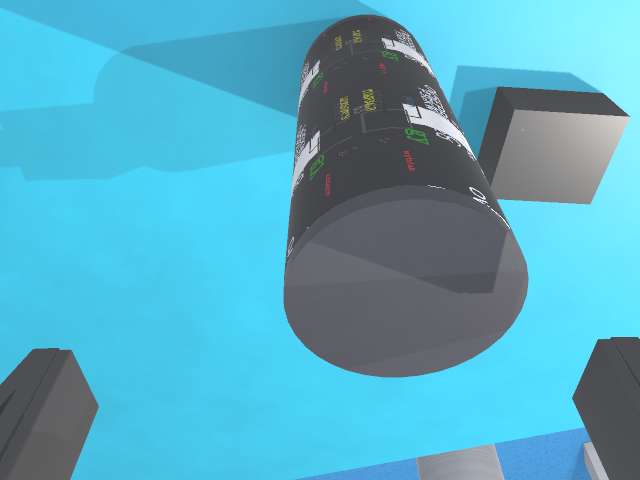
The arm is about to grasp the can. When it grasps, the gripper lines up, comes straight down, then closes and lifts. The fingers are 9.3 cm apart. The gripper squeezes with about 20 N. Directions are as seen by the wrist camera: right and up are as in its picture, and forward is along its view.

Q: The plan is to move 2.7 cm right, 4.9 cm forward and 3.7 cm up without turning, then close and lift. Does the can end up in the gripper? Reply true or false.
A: true

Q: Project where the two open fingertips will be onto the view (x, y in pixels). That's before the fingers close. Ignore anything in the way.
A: (259, 202) and (589, 194)
